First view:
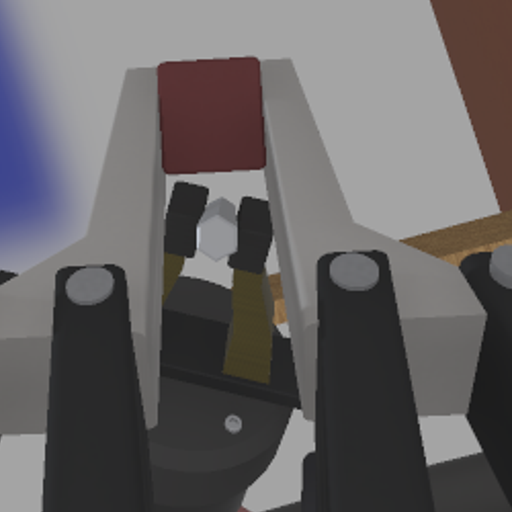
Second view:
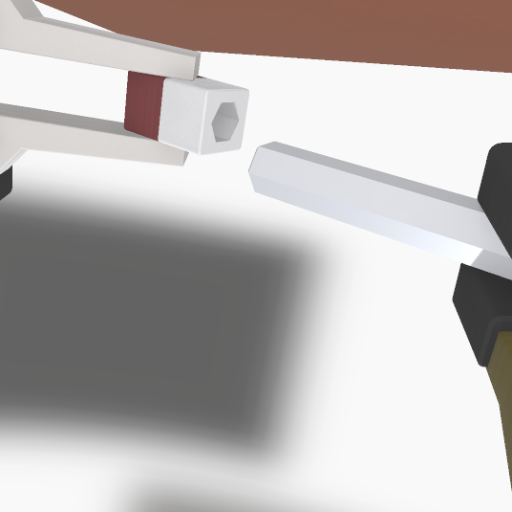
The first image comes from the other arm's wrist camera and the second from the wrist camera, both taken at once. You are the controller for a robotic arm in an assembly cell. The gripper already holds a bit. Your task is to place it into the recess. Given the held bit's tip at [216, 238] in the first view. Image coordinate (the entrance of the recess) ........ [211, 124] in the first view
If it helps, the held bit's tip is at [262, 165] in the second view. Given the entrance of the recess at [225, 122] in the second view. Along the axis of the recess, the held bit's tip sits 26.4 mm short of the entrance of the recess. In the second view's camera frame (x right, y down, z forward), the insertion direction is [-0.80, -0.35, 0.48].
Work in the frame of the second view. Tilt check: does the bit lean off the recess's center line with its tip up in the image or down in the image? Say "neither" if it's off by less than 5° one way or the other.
neither

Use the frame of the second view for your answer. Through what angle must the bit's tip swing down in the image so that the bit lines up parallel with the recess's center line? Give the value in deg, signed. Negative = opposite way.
-1

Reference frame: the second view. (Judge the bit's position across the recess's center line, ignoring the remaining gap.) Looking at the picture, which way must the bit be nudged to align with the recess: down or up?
Up

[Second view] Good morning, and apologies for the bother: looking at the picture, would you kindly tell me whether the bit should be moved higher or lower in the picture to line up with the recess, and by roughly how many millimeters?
Higher, by 6 mm

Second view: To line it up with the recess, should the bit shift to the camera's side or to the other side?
the other side

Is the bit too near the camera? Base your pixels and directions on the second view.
Yes

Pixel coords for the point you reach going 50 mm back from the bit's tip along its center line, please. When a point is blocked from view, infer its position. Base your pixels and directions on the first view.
[219, 220]

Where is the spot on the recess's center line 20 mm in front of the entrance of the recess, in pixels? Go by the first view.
[212, 130]

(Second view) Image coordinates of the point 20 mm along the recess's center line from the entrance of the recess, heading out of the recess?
[297, 144]

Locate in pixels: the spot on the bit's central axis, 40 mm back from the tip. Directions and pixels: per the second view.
[478, 233]

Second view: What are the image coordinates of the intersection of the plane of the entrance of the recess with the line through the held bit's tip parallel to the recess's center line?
[157, 130]

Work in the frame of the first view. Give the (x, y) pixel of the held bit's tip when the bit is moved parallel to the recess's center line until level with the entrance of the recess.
[217, 253]

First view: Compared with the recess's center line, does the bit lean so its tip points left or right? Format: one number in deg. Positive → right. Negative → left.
-1
